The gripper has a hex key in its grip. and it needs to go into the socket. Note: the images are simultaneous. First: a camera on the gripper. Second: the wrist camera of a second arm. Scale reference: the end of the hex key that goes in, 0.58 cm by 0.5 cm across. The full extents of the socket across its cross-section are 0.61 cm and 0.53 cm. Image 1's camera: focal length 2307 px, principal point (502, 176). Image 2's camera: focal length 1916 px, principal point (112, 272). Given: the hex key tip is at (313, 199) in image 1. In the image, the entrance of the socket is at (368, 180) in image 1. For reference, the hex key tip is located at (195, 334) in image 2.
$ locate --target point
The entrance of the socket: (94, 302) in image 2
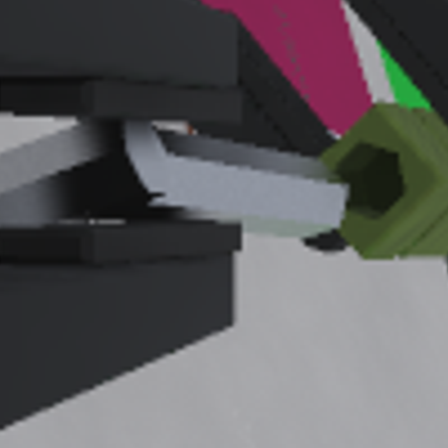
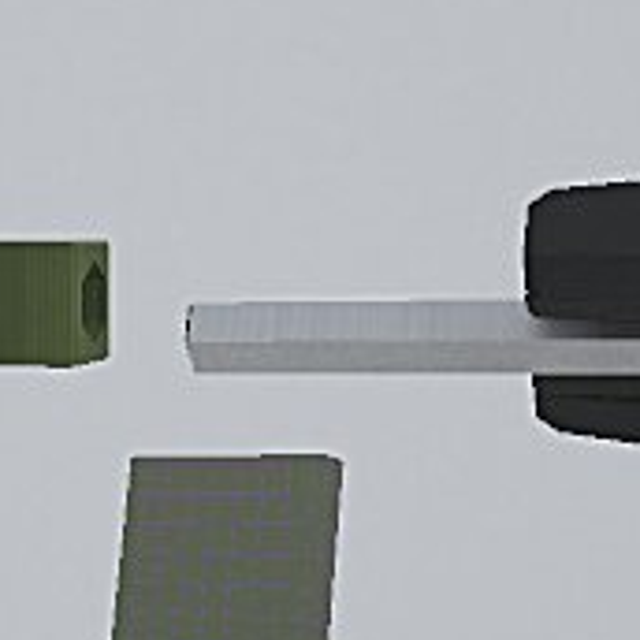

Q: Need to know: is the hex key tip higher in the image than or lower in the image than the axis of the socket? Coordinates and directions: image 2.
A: Lower

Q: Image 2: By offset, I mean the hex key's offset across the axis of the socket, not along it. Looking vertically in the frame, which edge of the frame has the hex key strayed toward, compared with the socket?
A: The bottom edge

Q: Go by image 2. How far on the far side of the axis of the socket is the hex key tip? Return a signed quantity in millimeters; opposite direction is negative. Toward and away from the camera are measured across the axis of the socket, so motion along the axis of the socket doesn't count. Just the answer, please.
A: 0.1

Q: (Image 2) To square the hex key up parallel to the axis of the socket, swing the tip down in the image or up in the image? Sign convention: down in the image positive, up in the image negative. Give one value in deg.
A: -1

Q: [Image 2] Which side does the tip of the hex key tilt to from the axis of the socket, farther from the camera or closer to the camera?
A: Farther

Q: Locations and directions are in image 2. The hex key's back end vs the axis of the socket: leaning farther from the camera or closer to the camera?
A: Closer

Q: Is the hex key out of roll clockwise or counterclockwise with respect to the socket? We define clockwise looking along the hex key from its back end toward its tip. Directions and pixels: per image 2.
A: Clockwise

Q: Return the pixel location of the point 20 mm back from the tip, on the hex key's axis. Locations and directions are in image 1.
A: (205, 183)

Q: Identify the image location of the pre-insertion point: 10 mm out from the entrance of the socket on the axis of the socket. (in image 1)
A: (324, 178)

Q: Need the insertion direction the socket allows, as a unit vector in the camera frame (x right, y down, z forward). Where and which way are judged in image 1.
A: [0.26, 0.02, 0.97]

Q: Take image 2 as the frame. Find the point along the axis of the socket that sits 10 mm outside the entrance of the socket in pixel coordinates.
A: (228, 304)

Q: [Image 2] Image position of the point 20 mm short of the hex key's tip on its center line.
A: (477, 333)

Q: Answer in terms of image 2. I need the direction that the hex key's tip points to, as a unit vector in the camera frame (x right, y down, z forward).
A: [-0.94, 0.02, 0.34]

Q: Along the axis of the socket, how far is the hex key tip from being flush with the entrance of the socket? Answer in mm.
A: 7.6 mm

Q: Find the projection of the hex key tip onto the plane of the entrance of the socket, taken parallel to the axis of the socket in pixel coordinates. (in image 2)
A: (94, 332)

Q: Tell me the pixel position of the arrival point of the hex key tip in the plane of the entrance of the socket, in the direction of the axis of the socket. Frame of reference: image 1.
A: (347, 200)

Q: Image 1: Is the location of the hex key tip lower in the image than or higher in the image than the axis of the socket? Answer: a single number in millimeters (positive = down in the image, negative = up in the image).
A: 1.6
